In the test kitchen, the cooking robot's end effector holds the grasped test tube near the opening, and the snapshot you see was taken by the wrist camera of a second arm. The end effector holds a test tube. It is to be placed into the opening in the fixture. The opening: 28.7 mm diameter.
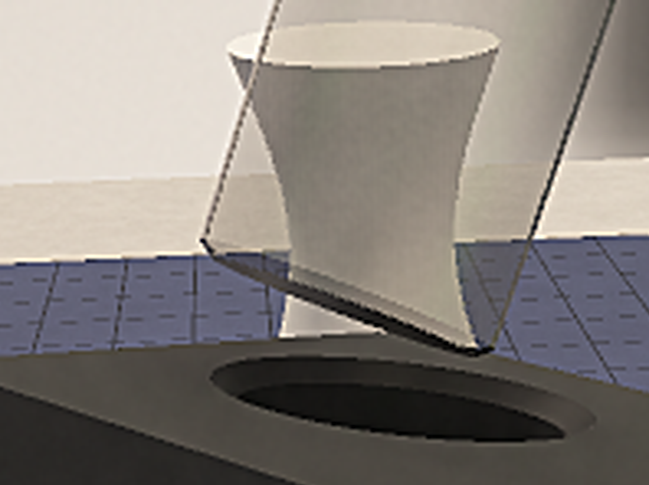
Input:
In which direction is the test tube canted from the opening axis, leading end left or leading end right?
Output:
Left

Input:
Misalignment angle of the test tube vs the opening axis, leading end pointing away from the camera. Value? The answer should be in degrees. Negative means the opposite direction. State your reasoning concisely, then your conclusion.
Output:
If it were straight, the test tube would be seen about 82° from end-on
It's seen about 93° from end-on
Its rear end leans 93 - 82 = 11° farther from the camera, so its leading end points closer to the camera
Answer: -11

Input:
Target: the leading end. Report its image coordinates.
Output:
x=345, y=308

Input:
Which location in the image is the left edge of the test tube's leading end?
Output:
x=212, y=258

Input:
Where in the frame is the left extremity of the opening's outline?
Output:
x=235, y=376

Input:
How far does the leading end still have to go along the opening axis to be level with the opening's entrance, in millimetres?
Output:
6.5 mm

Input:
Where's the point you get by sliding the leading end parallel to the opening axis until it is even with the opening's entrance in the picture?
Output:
x=338, y=387

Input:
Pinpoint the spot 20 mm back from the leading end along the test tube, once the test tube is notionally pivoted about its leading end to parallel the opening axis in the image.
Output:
x=368, y=43
